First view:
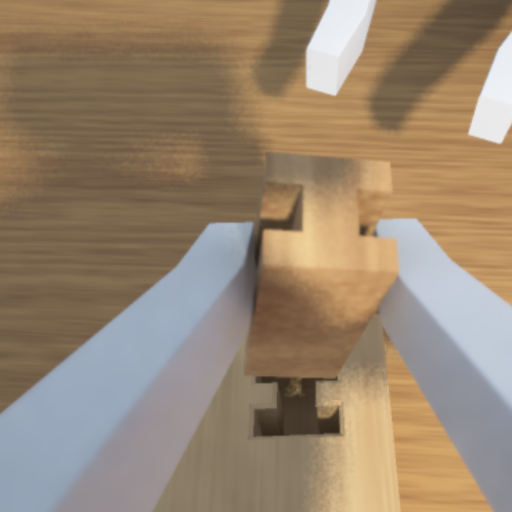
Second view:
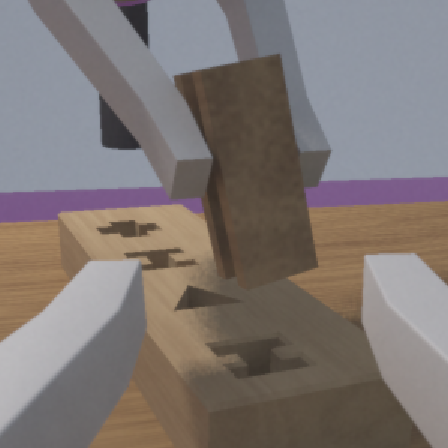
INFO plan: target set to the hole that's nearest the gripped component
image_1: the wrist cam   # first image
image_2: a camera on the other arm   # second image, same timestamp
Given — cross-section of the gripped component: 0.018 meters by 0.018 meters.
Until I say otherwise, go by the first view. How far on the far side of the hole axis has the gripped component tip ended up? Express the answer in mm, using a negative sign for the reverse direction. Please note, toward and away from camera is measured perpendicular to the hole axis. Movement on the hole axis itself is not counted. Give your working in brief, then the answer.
The first view: tip at (290, 334), hole at (296, 392)
The second view: tip at (266, 271), hole at (259, 353)
Let g be the gap along the axis, d the offset away from the first view's camera, and s the offset to the right in the first view
s ≈ 0.6 mm
In the first view it looks 11.7 mm out along the axis: 0.41 g + 0.91 d = 11.7
In the second view it looks 19.2 mm out along the axis: 0.91 g - 0.36 d - 0.23 s = 19.2
Solving: g = 22.4 mm, d = 2.8 mm
Final answer: +2.8
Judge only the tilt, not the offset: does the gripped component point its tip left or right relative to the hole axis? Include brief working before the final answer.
Tip at (290, 334)
30 mm back along its center line: (312, 265)
If it were straight, that would be at (277, 243)
The difference has a component of 31.4 px right
At about 6.22 px/mm, that's 31.4 / 6.22 = 5.0 mm
Its rear end leans asin(5.0 / 30) = 10° that way, so its tip points left
Final answer: left
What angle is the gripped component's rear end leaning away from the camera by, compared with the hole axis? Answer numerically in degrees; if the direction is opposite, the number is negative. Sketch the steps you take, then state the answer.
Tip at (290, 334)
30 mm back along its center line: (312, 265)
If it were straight, that would be at (277, 243)
The difference has a component of 24.0 px closer to the camera
At about 5.0 px/mm, that's 24.0 / 5.0 = 4.8 mm
Its rear end leans asin(4.8 / 30) = 9° that way, so its tip points farther from the camera
Final answer: -9
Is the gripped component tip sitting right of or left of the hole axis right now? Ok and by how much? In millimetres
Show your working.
Tip at (290, 334), hole at (296, 392)
Gap along the axis ≈ 22.4 mm
Pushed straight in, it lands at (297, 381)
Its miss has a component of 2.7 px right
Scale that way ≈ 4.36 px/mm
Offset = 2.7 / 4.36 = 0.6 mm
Final answer: right, 0.6 mm
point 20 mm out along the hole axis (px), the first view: (290, 352)
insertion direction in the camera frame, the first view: [0.02, 0.57, 0.82]
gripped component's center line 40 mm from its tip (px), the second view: (231, 96)
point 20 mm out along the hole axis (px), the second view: (262, 277)
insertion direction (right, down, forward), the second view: [-0.04, 0.93, 0.37]
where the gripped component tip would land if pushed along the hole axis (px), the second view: (263, 358)
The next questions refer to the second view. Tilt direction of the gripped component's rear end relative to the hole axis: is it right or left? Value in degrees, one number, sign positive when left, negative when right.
+13
